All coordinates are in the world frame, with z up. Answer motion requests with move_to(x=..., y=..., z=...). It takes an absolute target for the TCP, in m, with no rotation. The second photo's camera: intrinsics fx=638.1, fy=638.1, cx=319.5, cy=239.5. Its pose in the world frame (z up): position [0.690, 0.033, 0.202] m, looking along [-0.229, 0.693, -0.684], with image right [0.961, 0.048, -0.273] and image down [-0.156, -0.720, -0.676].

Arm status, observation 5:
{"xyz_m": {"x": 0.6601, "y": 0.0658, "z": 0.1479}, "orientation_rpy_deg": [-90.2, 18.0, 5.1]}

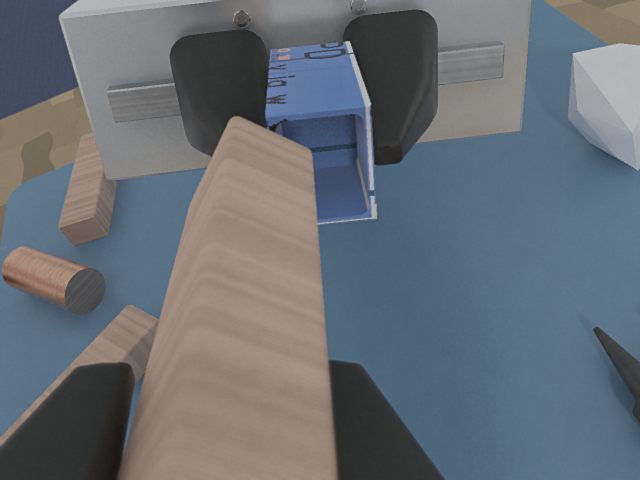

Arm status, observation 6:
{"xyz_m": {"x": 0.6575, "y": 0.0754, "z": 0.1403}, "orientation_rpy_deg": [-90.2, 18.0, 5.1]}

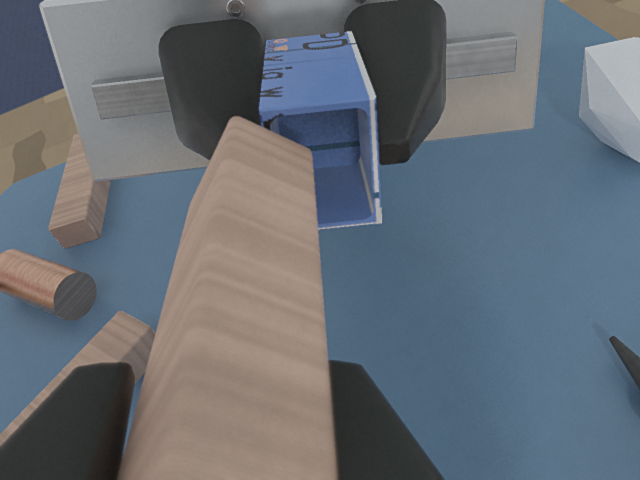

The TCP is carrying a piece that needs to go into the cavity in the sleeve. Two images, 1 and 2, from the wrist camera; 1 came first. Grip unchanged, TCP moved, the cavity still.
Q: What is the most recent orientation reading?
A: [-90.2, 18.0, 5.1]
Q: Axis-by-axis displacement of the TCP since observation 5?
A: {"x": -0.0026, "y": 0.0096, "z": -0.0076}
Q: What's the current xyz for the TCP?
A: {"x": 0.6575, "y": 0.0754, "z": 0.1403}
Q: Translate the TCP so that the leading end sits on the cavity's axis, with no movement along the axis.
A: move_to(x=0.6714, y=0.0770, z=0.1374)
